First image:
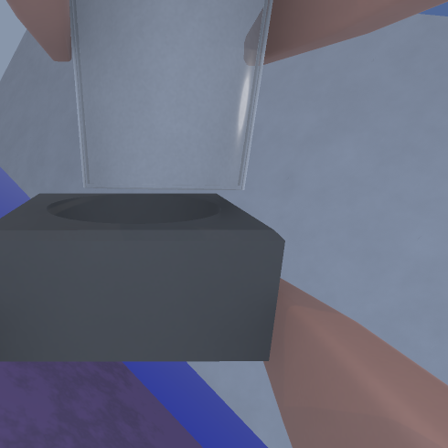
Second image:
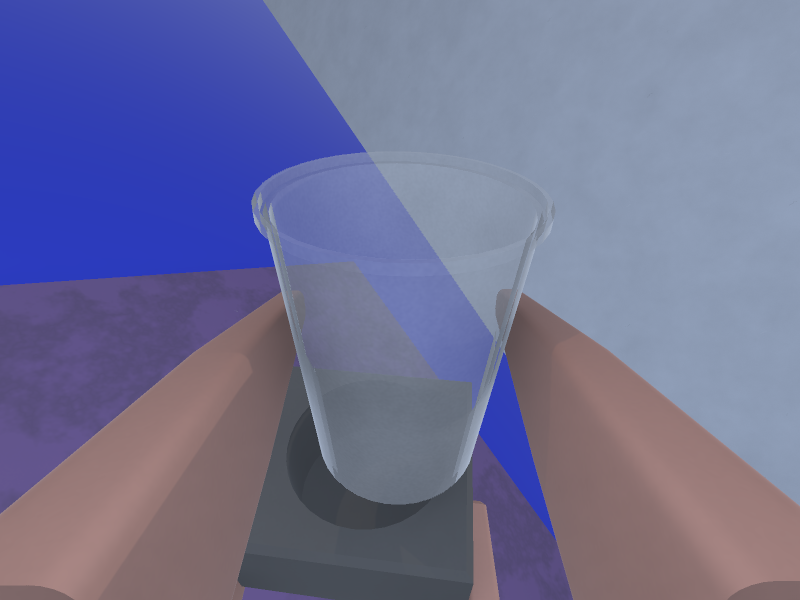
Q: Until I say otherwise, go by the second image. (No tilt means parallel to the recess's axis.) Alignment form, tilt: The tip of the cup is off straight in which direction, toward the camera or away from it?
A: The tip is off straight by 6° toward the camera.
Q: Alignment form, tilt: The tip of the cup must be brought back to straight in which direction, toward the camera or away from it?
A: The tip must be brought back 6° away from the camera.
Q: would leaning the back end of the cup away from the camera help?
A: no
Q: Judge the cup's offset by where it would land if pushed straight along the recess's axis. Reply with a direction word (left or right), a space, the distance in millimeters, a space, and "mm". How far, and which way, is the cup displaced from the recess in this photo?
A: right 7.8 mm
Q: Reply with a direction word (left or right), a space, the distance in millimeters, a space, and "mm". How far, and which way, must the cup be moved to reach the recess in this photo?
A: left 7.8 mm
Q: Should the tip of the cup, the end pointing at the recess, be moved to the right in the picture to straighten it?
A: Yes
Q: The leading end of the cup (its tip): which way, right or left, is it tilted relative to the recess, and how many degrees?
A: Left, 2°
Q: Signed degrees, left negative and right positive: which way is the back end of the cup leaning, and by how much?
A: +2°
